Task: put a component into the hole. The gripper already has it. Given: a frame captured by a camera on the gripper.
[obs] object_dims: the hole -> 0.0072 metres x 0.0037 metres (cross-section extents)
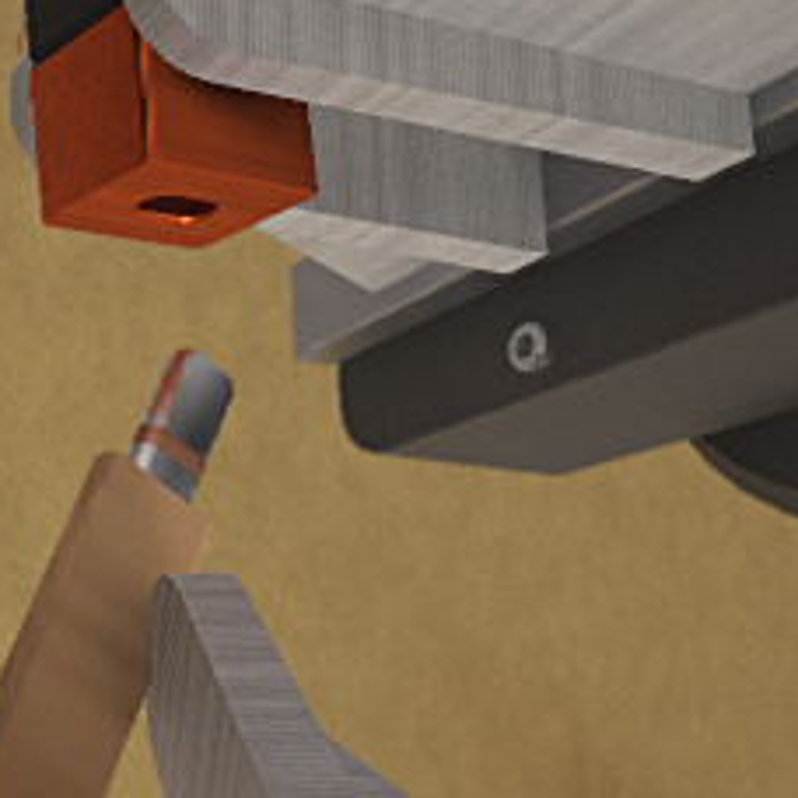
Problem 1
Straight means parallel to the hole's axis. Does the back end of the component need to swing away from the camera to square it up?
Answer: Yes

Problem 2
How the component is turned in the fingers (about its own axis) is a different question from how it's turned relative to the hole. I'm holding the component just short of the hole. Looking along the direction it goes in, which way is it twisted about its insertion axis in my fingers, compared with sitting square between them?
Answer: Clockwise

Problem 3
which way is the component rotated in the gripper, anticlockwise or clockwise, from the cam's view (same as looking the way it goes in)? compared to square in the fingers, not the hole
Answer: clockwise

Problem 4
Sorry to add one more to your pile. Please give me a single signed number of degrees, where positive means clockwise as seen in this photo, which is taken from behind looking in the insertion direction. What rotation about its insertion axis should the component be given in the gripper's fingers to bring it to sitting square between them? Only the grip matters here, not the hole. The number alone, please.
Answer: -31

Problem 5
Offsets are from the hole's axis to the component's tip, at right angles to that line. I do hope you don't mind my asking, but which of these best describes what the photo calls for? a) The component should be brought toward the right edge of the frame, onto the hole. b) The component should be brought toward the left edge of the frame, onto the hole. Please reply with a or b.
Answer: b

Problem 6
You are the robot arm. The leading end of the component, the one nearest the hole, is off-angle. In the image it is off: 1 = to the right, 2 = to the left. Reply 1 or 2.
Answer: 1
